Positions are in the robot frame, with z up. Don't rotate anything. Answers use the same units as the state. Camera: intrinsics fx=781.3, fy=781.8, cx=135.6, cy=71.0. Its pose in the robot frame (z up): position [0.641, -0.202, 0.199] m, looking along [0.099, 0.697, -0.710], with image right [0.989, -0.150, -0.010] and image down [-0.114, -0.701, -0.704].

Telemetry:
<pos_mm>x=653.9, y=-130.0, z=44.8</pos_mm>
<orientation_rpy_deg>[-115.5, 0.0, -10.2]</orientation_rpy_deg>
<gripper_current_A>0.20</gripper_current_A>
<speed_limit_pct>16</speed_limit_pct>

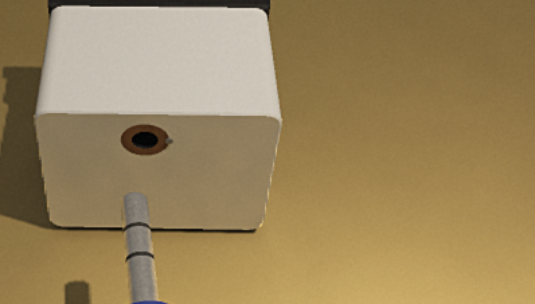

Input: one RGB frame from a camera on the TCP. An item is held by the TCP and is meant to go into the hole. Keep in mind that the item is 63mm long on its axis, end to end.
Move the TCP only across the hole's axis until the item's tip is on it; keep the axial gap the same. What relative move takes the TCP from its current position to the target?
x=2.2, y=-0.4, z=-4.4

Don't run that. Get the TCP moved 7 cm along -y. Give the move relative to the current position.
x=0.0, y=-70.0, z=0.0
